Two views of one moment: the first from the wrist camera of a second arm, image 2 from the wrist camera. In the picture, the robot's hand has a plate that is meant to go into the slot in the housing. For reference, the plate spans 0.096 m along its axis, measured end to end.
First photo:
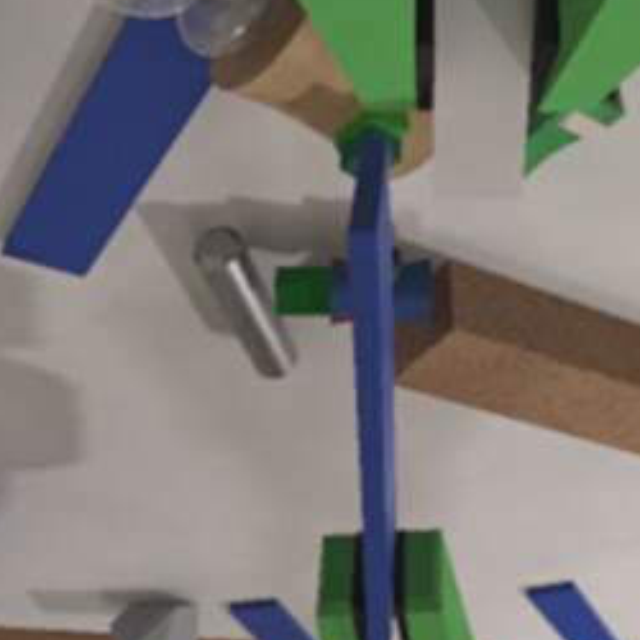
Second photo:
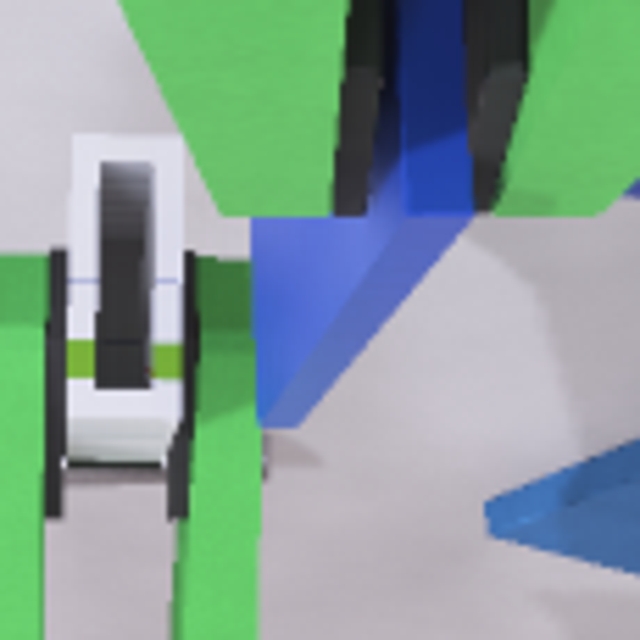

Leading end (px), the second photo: x=273, y=320
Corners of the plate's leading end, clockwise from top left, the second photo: x=250, y=214, x=289, y=213, x=297, y=427, x=257, y=428
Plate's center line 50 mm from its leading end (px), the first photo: x=378, y=437
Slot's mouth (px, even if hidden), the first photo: x=473, y=136
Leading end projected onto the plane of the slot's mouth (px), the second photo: x=270, y=326

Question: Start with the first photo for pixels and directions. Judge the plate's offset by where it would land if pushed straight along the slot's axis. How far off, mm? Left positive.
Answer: 14 mm

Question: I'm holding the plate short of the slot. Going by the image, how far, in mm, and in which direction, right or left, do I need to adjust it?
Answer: 14 mm, right
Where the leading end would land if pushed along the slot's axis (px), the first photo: x=368, y=156

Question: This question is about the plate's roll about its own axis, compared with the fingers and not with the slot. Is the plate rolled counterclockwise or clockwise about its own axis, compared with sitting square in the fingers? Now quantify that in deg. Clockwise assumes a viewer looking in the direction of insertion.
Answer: Counterclockwise, 2°
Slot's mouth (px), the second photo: x=125, y=275
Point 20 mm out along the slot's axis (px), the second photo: x=131, y=233
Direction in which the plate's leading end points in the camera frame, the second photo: [-0.09, 0.20, 0.98]

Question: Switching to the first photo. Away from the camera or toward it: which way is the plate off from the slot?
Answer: toward

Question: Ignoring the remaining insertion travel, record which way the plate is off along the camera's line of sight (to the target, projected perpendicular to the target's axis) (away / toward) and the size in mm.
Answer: Toward, 5 mm
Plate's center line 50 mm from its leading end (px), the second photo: x=333, y=209
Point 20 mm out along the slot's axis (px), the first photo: x=469, y=252
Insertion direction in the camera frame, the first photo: [0.00, -0.83, -0.55]
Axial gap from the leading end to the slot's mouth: 4 mm
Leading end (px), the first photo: x=369, y=181
